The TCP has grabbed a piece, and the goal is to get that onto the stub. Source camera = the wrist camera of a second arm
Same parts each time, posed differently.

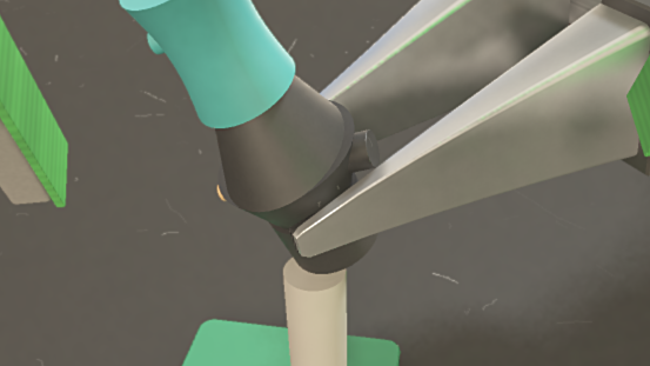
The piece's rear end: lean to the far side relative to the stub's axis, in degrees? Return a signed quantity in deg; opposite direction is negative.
-9

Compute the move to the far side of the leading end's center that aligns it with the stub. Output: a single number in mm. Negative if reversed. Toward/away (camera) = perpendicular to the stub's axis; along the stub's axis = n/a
-2.9

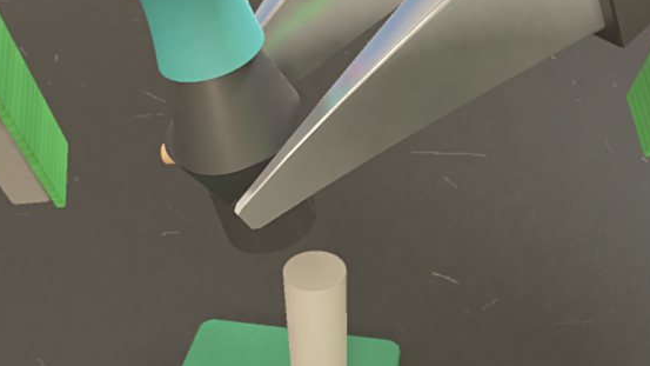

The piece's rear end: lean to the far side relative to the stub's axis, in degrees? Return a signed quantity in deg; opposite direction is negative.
-6

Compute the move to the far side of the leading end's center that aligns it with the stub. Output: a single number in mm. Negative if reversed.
-5.9

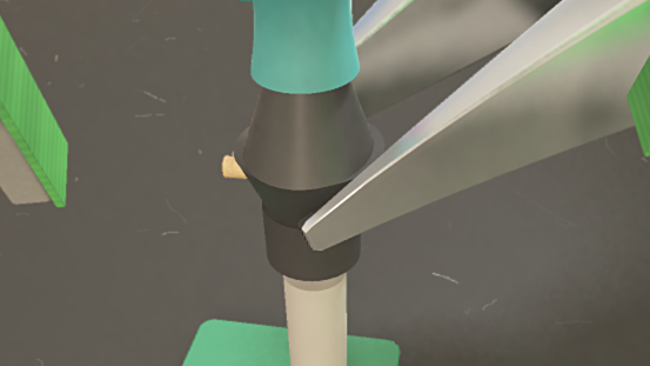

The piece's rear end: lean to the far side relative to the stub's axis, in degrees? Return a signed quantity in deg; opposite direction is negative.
0

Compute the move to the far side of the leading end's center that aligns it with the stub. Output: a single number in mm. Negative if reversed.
0.0

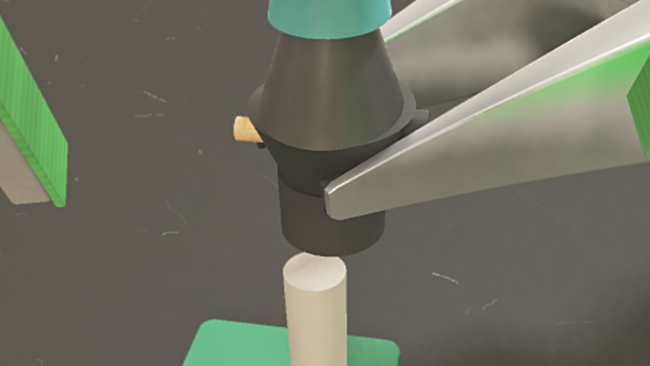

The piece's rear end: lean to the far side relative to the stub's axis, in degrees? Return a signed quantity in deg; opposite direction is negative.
-1

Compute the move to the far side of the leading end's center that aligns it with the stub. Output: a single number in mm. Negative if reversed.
9.0
